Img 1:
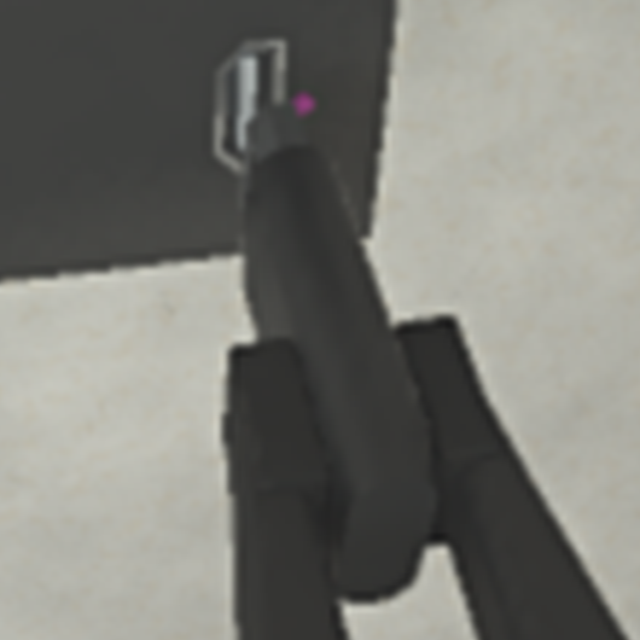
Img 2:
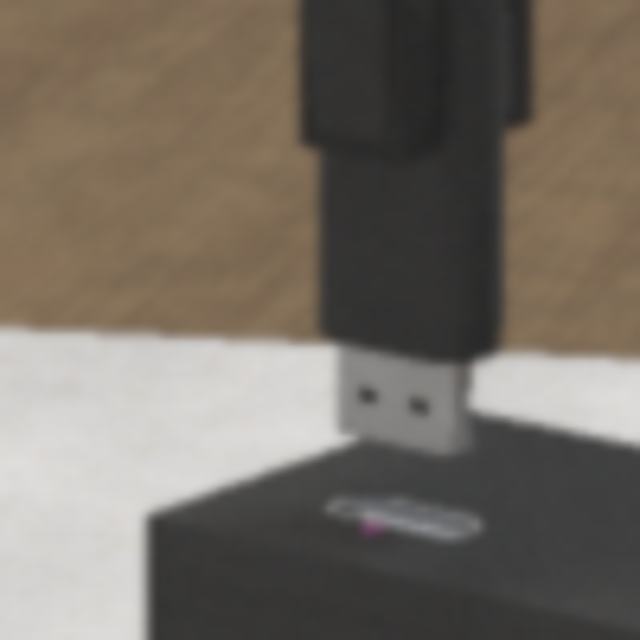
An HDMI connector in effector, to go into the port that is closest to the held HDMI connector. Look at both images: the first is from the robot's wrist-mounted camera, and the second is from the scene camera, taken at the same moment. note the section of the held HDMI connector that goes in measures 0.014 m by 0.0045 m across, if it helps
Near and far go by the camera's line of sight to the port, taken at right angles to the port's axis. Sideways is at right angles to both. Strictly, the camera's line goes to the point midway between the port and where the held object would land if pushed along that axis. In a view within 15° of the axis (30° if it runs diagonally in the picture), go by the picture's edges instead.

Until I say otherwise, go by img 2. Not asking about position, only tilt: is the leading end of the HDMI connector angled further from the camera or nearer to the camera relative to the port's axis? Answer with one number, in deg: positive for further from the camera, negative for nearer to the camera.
0
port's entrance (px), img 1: (249, 108)
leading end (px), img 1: (265, 157)
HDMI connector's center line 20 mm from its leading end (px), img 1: (313, 309)
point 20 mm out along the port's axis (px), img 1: (295, 250)
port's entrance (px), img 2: (408, 516)
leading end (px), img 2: (408, 440)
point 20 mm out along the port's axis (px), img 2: (410, 305)
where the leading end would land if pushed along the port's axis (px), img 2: (408, 516)
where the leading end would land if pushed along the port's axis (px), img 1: (249, 109)
